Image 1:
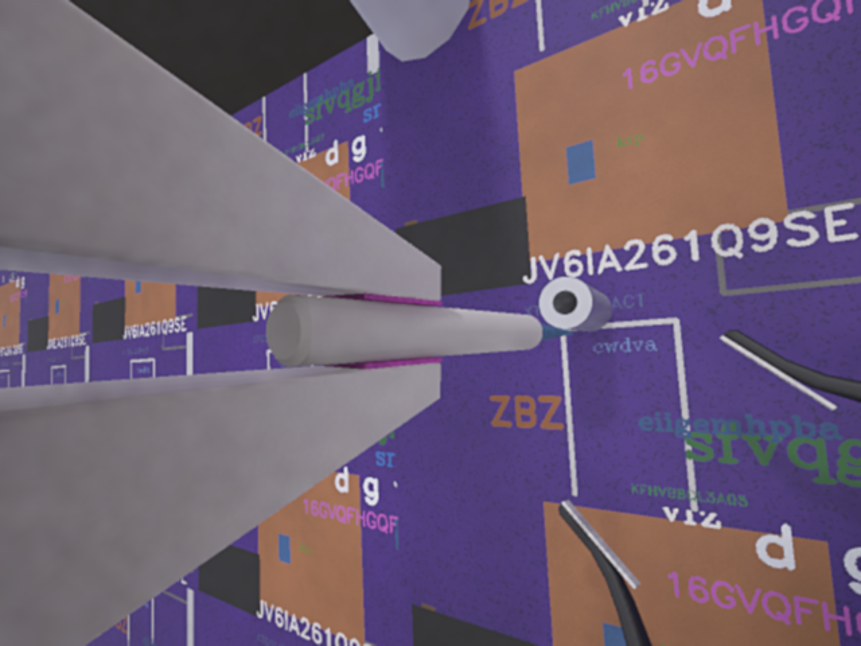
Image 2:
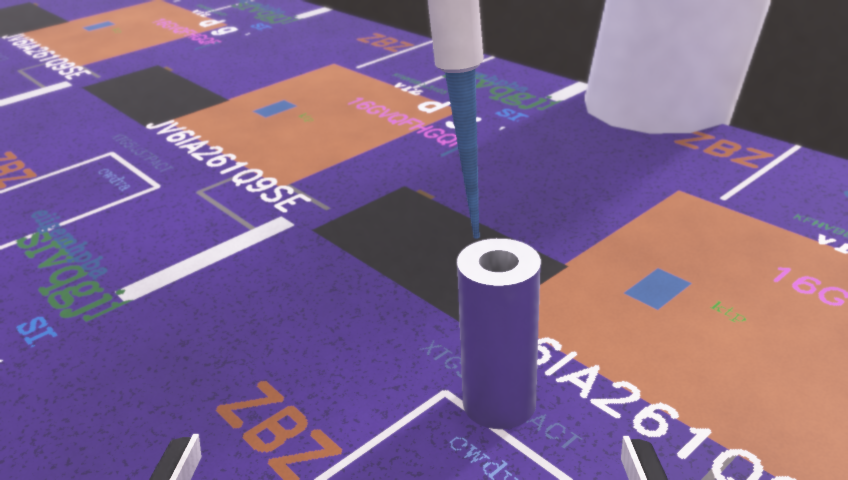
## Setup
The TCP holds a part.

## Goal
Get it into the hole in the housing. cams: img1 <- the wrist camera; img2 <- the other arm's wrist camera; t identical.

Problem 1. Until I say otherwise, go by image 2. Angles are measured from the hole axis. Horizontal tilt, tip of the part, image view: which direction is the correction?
Left
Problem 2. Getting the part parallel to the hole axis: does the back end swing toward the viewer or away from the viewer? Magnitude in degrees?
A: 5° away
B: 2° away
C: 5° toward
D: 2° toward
D
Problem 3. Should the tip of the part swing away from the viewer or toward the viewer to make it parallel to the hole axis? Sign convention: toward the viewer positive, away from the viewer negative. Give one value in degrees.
-2
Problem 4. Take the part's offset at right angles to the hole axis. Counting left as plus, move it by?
-4.9 mm
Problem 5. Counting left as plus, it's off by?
4.9 mm
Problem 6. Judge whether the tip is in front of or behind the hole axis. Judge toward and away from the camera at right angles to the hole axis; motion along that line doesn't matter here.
In front
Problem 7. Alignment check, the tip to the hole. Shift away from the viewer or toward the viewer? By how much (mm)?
Away, 12.2 mm
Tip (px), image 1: [571, 332]
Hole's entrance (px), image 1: [564, 302]
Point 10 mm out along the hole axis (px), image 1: [557, 300]
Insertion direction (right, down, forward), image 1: [0.53, 0.04, 0.85]
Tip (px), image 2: [476, 237]
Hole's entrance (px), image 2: [498, 261]
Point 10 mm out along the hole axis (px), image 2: [498, 225]
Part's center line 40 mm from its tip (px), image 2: [458, 54]
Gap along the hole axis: 14.6 mm
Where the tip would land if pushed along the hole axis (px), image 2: [477, 291]
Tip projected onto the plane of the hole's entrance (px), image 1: [580, 333]
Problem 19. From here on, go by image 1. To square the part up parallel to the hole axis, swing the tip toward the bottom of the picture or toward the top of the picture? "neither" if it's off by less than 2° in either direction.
neither
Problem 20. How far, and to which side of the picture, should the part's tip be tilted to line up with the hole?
4° to the left
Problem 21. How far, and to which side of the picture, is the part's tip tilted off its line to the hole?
4° to the right
